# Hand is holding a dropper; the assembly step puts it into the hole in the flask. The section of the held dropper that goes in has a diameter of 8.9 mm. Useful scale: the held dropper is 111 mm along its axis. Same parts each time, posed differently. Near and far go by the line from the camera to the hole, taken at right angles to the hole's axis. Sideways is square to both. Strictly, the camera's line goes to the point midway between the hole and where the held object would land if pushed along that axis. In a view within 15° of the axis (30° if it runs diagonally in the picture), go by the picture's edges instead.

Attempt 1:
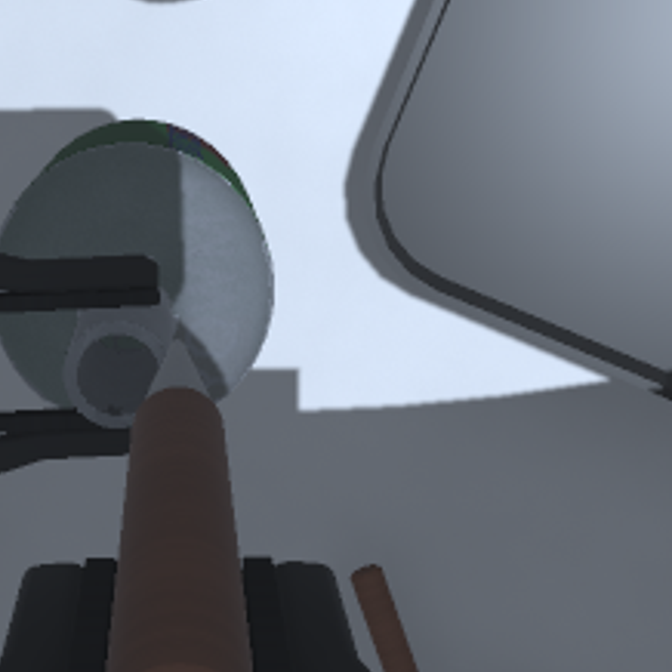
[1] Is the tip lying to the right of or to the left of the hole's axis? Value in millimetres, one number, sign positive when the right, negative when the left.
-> 8.2

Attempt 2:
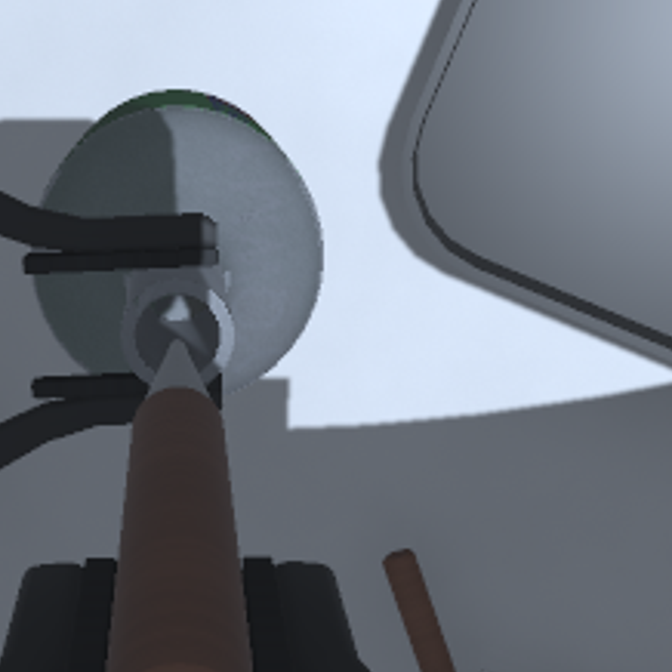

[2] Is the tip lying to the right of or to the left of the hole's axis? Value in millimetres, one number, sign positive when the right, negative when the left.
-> 0.0

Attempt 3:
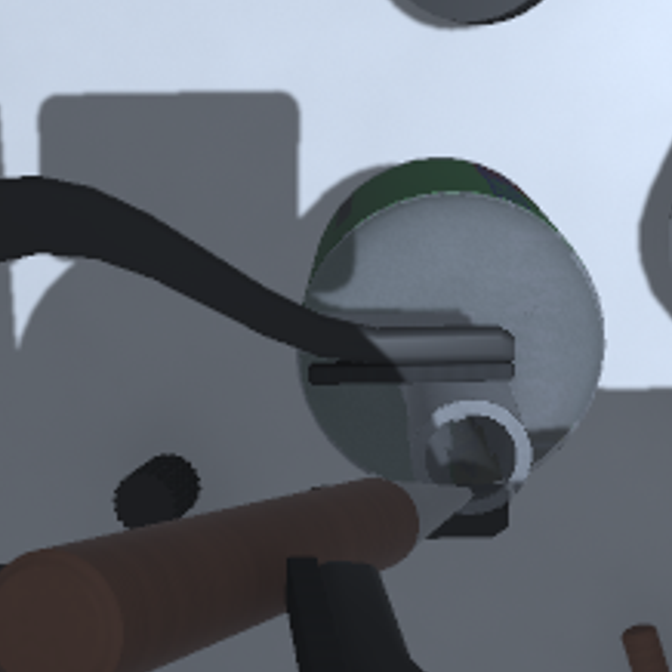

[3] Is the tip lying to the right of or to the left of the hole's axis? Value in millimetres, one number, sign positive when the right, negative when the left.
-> -1.5

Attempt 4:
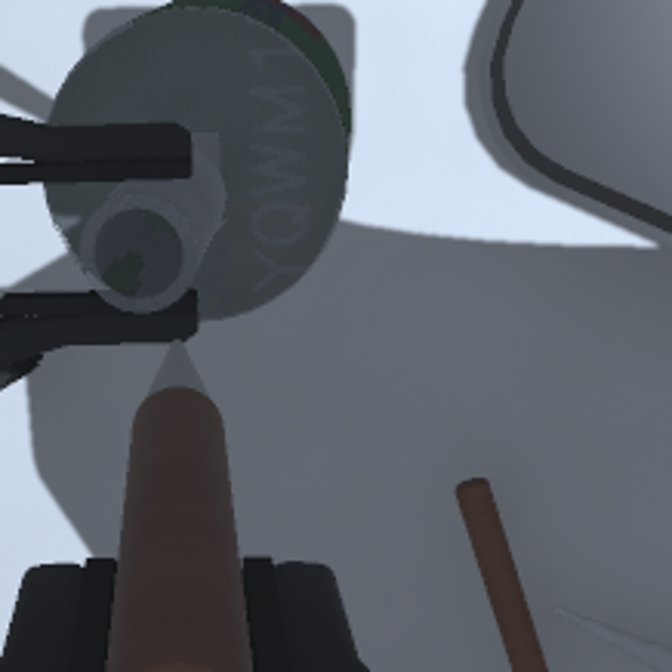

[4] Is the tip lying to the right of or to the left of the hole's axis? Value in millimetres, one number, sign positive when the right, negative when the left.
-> 9.9

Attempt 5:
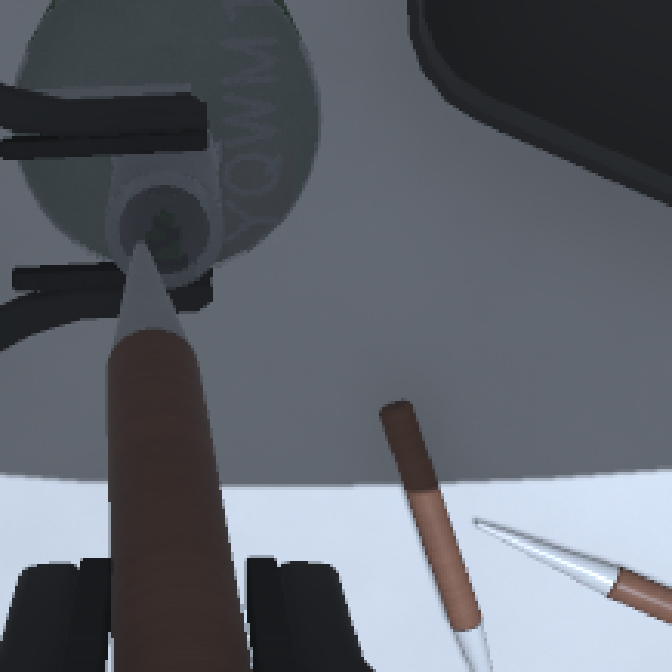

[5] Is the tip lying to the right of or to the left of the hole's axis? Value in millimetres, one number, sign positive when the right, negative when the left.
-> -2.9

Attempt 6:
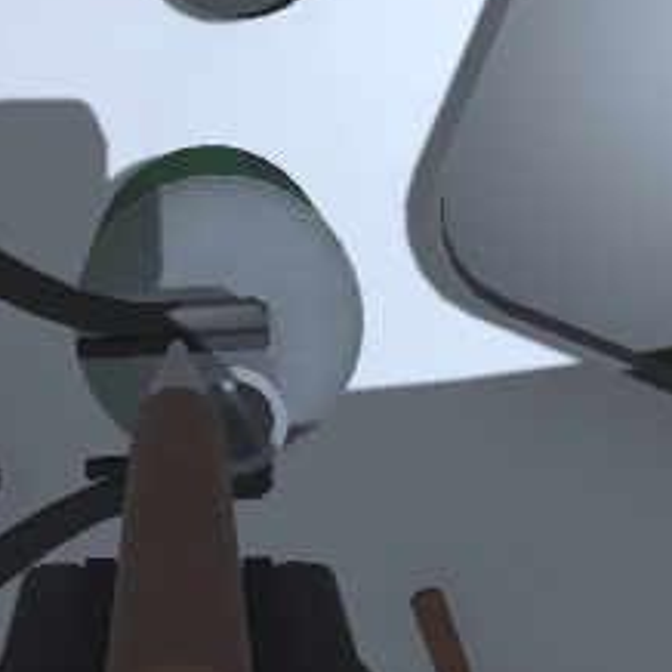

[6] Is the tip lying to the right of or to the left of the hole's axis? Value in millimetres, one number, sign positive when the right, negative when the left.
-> -7.3

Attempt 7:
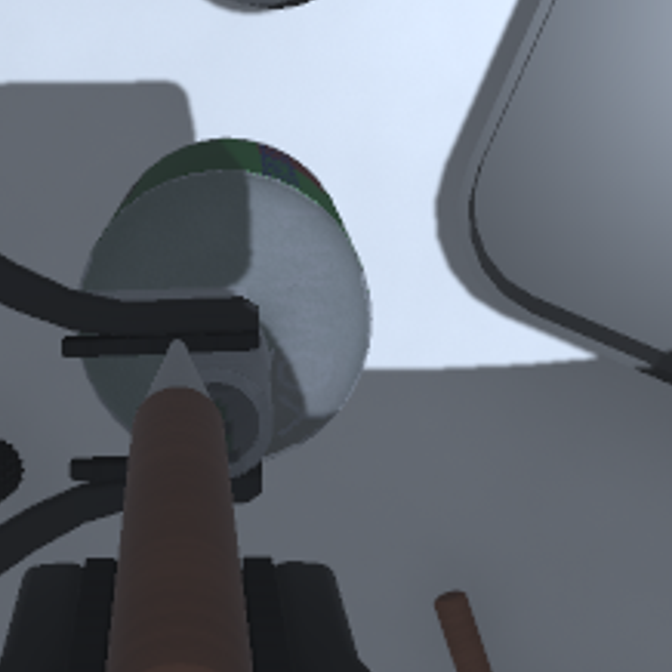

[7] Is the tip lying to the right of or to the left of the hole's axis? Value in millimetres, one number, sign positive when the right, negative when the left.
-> -5.0

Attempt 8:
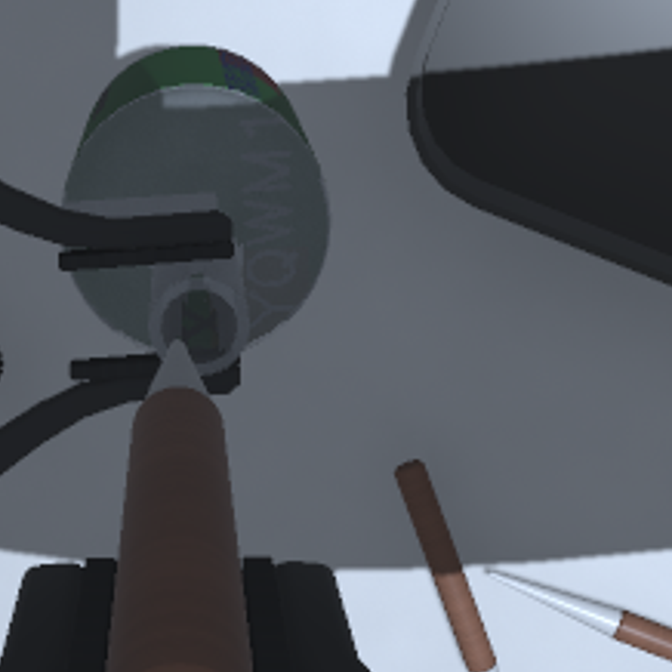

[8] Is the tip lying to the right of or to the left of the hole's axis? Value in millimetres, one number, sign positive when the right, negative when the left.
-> -3.0
